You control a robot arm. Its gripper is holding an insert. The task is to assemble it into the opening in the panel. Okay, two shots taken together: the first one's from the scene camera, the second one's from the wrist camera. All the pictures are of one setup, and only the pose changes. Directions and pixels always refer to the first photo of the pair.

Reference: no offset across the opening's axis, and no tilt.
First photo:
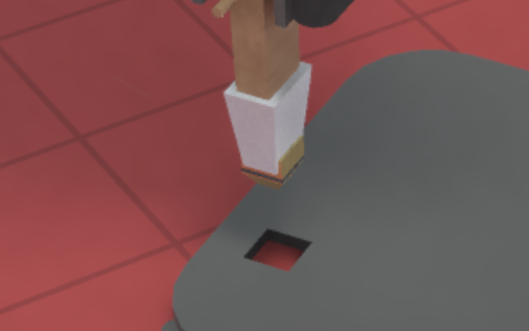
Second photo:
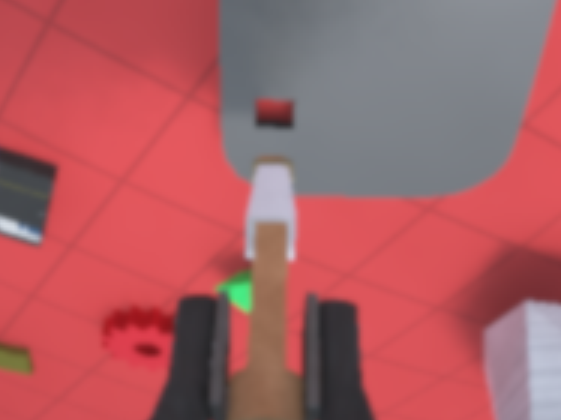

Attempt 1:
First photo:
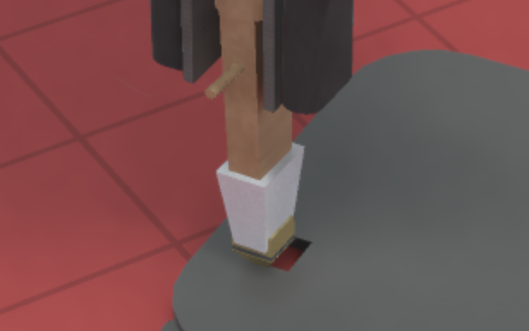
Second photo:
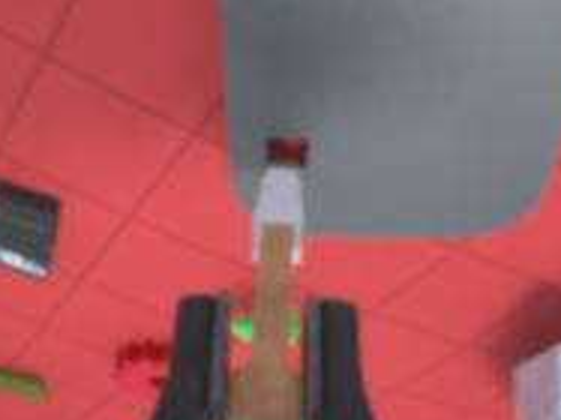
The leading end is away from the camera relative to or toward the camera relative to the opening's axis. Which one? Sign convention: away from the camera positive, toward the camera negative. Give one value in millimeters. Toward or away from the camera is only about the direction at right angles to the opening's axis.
-2.7
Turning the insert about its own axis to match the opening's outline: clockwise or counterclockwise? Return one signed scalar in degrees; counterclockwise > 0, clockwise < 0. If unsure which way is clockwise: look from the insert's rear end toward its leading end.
+2
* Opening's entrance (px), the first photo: (277, 249)
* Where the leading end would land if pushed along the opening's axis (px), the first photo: (264, 259)
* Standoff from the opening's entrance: 0.2 mm
